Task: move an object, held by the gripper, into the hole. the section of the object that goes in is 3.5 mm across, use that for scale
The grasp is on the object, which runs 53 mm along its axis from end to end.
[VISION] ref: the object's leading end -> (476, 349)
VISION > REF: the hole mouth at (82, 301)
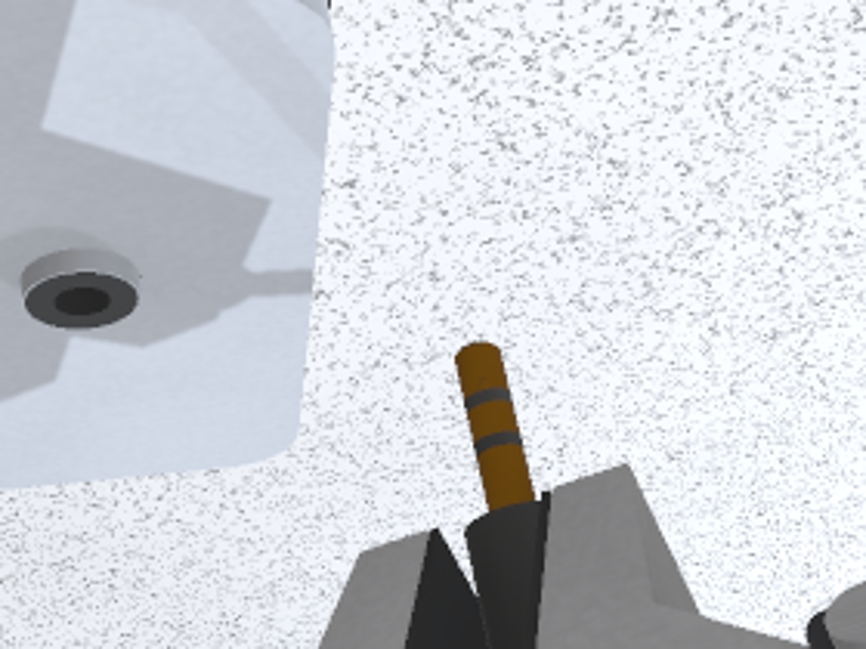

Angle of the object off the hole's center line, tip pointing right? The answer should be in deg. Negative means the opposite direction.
-2
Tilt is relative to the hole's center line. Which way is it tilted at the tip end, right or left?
left
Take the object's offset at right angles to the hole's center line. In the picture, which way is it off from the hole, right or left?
right
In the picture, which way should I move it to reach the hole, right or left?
left
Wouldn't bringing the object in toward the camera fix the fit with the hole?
Yes
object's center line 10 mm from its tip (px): (504, 471)
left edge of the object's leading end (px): (459, 351)
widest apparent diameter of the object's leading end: 33 px
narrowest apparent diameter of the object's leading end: 14 px
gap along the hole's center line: 4.8 mm
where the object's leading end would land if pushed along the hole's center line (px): (465, 294)
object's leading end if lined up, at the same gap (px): (86, 361)
